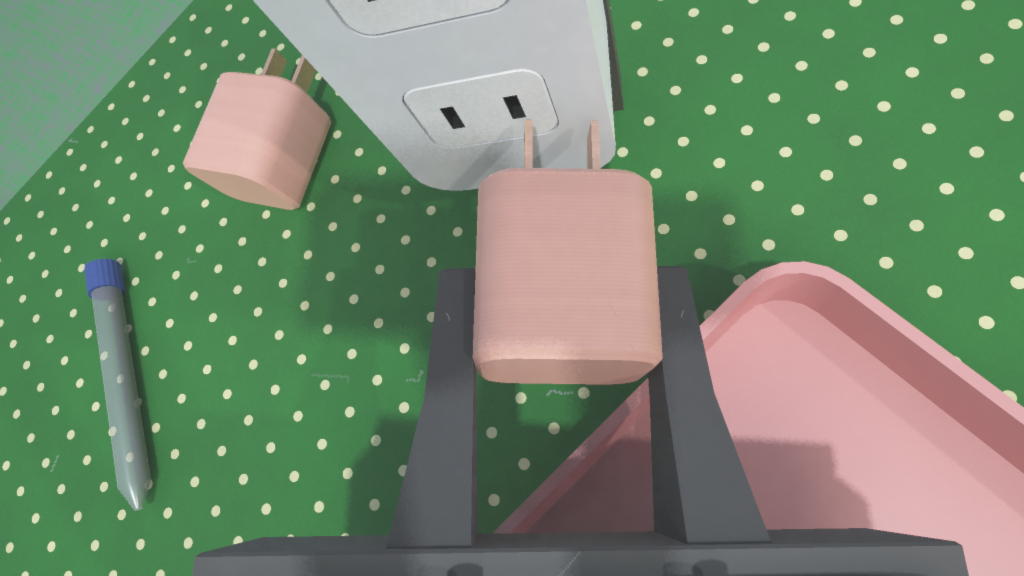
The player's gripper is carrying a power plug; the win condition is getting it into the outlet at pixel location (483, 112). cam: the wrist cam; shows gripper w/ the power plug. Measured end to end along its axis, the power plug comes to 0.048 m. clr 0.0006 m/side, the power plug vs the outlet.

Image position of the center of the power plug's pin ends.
(560, 128)
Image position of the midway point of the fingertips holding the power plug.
(561, 272)
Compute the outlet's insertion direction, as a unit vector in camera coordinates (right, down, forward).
[-0.01, -0.95, 0.30]
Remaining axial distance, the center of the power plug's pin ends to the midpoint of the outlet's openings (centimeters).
0.26 cm
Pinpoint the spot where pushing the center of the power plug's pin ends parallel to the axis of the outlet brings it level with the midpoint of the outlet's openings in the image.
(560, 116)
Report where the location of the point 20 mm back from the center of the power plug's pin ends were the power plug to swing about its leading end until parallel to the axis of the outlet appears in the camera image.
(564, 221)
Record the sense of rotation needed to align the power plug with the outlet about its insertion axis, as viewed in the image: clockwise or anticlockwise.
anticlockwise
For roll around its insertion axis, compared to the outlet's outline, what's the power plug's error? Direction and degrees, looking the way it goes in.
Clockwise 15.6°
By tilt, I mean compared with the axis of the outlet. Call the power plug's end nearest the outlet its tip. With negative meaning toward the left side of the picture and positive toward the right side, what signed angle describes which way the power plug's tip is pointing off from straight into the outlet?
+1.6°
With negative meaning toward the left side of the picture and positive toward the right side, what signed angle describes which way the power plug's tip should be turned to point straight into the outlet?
-1.6°
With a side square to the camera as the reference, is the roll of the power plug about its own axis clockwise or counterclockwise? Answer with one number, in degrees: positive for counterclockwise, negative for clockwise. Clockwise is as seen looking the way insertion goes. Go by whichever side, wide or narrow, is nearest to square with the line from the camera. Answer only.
-5.3
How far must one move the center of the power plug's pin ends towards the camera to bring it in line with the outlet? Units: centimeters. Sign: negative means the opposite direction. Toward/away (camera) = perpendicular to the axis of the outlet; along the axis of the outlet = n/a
0.20
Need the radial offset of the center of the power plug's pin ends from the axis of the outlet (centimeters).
1.52
